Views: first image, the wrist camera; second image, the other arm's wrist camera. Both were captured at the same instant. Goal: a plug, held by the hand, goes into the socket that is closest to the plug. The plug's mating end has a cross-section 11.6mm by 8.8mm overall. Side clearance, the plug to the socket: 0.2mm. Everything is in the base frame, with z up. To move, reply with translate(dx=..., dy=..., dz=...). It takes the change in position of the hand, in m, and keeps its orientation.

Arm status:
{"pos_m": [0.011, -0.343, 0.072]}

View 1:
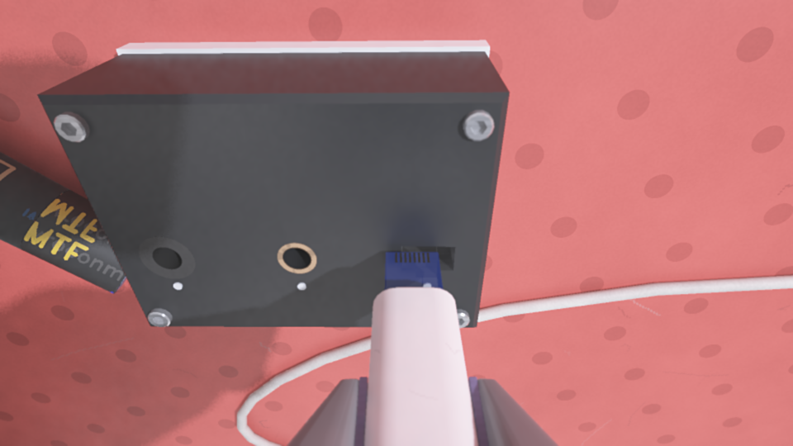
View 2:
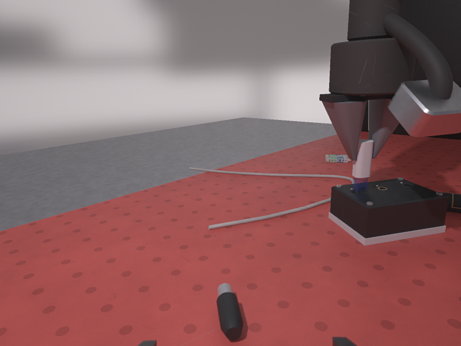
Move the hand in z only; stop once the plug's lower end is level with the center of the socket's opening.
translate(dx=0.000, dy=0.000, dz=-0.001)
